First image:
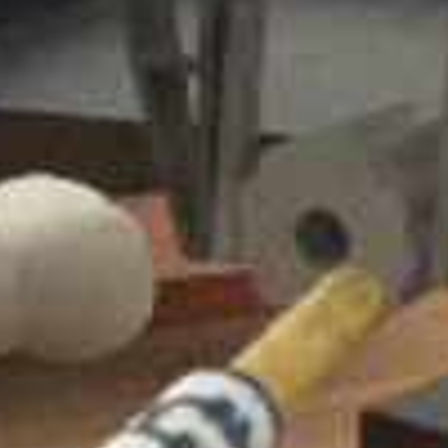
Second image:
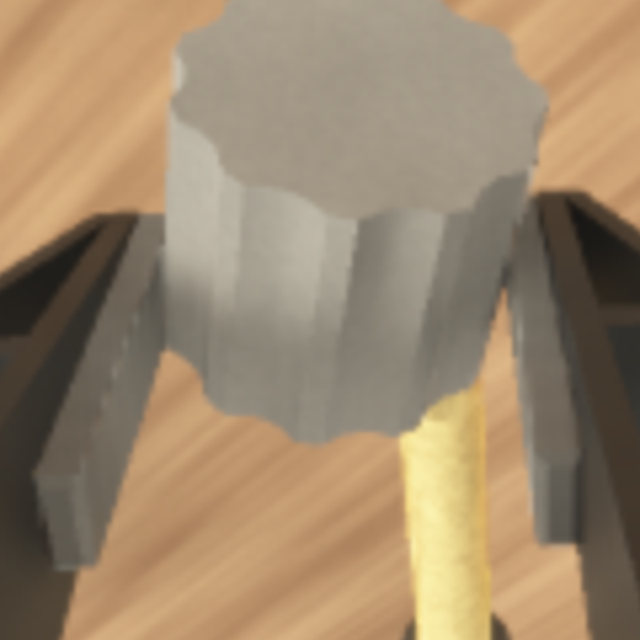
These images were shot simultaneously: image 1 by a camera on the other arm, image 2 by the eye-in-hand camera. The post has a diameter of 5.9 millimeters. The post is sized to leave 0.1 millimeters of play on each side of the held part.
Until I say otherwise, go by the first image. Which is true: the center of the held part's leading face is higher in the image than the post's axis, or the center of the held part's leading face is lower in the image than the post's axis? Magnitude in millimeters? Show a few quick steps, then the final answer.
Leading end at (321, 240), post at (357, 293)
Gap along the axis ≈ 8.7 mm
Pushed straight on, it lands at (291, 265)
Its miss has a component of 23.8 px toward the top of the picture
Scale that way ≈ 10.37 px/mm
Offset = 23.8 / 10.37 = 2.3 mm
So: Higher, 2.3 mm
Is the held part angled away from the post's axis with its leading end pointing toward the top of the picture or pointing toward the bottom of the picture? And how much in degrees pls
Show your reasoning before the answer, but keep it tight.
Leading end at (321, 240)
10 mm back along its center line: (371, 213)
If it were straight, that would be at (353, 213)
The difference has a component of 1.5 px toward the top of the picture
At about 9.67 px/mm, that's 1.5 / 9.67 = 0.2 mm
Its tail end leans asin(0.2 / 10) = 1° that way, so its leading end points toward the bottom of the picture
So: Down, 1°
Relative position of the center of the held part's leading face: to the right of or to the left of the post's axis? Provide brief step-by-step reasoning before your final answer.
Leading end at (321, 240), post at (357, 293)
Gap along the axis ≈ 8.7 mm
Pushed straight on, it lands at (291, 265)
Its miss has a component of 64.7 px to the left
Scale that way ≈ 10.33 px/mm
Offset = 64.7 / 10.33 = 6.3 mm
So: Left
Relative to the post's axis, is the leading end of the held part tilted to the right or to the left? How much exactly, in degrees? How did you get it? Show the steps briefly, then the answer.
Leading end at (321, 240)
10 mm back along its center line: (371, 213)
If it were straight, that would be at (353, 213)
The difference has a component of 18.8 px to the right
At about 9.55 px/mm, that's 18.8 / 9.55 = 2.0 mm
Its tail end leans asin(2.0 / 10) = 12° that way, so its leading end points to the left
So: Left, 12°
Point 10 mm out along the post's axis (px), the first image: (388, 262)
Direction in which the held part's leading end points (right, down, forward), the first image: [-0.39, 0.35, -0.85]
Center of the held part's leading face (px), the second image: (328, 308)
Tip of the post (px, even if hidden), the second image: (438, 372)
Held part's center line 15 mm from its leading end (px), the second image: (356, 120)
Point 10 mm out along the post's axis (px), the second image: (431, 264)
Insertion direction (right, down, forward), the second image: [0.04, 0.78, 0.62]
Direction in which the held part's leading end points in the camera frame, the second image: [-0.15, 0.76, 0.63]
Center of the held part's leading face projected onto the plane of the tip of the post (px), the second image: (340, 401)
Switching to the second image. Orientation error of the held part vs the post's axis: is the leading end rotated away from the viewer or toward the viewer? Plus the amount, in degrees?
Away, 2°
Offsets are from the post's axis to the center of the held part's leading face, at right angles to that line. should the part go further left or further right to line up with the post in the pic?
further right
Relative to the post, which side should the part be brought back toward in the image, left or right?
Right
